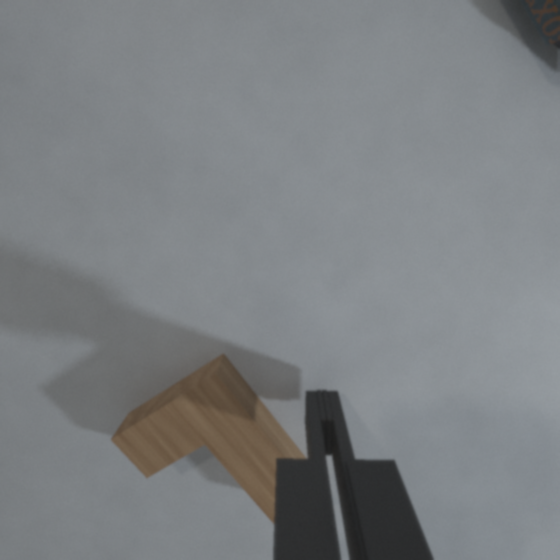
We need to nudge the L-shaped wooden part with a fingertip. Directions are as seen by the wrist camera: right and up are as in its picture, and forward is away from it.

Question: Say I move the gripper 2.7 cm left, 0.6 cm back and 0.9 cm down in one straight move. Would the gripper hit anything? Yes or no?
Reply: Yes
